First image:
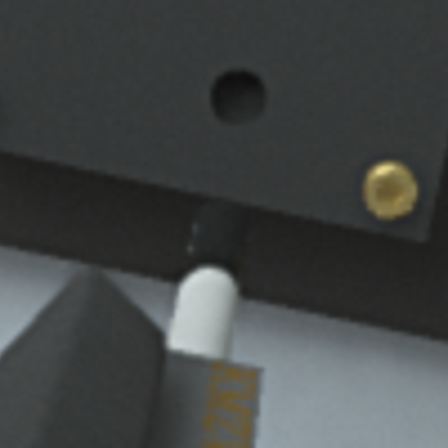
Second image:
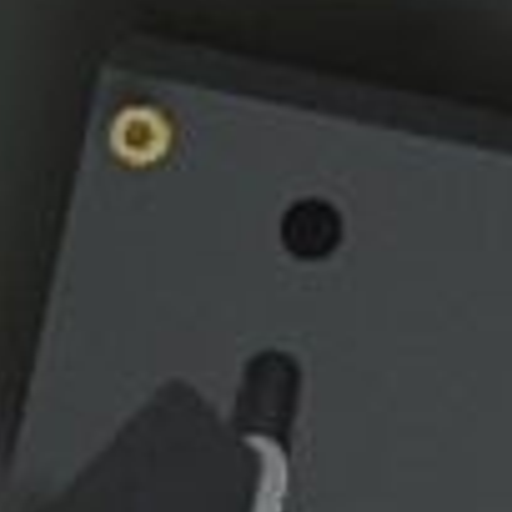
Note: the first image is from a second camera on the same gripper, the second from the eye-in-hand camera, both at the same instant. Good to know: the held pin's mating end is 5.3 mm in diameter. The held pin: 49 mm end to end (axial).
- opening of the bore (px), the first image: (238, 97)
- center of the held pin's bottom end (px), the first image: (222, 225)
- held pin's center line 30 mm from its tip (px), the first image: (191, 397)
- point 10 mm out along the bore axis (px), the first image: (232, 130)
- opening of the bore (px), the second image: (311, 229)
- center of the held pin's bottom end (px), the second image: (272, 380)
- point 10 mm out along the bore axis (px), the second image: (303, 268)
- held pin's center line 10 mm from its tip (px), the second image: (259, 439)
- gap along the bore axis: 33.6 mm
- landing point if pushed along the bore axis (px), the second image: (305, 229)
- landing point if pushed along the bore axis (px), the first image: (243, 98)
